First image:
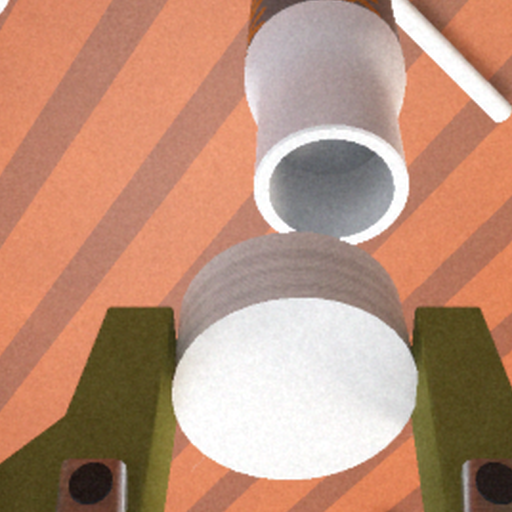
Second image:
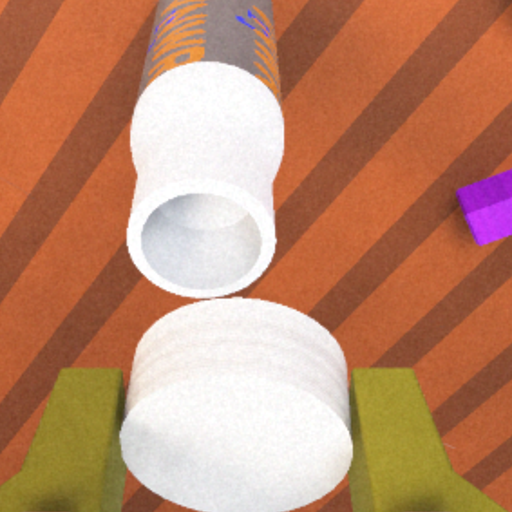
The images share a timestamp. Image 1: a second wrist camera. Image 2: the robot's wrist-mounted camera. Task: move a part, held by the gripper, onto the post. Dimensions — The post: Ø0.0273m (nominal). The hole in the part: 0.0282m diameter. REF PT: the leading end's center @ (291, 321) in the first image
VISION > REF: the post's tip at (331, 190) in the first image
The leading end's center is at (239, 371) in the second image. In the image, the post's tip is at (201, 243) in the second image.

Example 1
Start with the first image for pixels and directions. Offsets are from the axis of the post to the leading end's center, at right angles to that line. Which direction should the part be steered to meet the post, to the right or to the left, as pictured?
It should be steered to the right.

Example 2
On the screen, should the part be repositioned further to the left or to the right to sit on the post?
It should be repositioned further to the right.

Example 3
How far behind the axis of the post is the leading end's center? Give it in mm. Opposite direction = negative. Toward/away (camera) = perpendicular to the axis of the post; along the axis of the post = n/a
-0.9

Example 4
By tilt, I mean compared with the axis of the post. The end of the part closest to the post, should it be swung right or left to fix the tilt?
It should be swung right.

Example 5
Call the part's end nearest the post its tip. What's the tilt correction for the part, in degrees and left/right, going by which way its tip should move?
3.0° right

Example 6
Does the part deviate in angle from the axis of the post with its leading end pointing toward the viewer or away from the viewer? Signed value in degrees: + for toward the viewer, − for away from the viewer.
-4.6

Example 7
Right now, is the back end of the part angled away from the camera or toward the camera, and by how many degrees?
Toward the camera, 4.6 degrees
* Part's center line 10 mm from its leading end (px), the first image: (294, 372)
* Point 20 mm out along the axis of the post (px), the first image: (336, 271)
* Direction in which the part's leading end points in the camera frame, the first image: [-0.05, -0.44, 0.90]
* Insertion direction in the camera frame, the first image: [0.00, -0.51, 0.86]
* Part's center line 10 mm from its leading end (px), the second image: (236, 428)
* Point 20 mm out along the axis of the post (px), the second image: (196, 318)
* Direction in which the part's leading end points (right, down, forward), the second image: [0.05, -0.58, 0.81]
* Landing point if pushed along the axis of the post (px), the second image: (239, 246)
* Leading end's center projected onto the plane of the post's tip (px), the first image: (291, 187)
